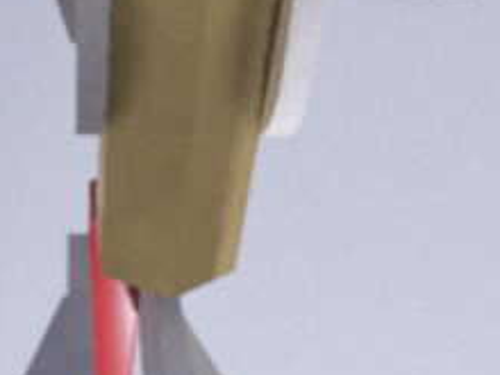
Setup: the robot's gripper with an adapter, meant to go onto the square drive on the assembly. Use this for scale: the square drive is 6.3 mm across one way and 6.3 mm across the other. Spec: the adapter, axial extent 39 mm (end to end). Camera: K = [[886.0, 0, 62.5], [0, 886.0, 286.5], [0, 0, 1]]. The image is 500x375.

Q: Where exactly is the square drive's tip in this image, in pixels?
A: (117, 193)
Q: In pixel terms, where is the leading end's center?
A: (163, 249)
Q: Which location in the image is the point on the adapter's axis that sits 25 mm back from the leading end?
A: (185, 25)
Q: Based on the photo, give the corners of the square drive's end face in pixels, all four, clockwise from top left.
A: (93, 178), (140, 178), (142, 209), (94, 209)
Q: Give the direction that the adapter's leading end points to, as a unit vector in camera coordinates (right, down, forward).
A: [0.00, 0.73, 0.69]
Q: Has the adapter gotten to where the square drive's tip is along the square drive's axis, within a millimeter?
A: Yes
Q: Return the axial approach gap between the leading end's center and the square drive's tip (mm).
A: 0.6 mm
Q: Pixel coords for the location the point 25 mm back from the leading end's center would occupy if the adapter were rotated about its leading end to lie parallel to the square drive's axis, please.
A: (188, 34)
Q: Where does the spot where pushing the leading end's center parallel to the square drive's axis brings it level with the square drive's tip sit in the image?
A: (162, 253)
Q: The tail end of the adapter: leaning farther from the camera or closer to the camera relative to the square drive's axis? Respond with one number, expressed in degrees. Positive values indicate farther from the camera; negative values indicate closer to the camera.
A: 3
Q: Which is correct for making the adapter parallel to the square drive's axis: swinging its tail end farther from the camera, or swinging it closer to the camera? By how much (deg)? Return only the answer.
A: Closer, 3 degrees
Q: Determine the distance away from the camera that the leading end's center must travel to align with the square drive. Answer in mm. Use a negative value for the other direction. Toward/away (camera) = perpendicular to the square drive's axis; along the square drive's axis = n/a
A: 9.0
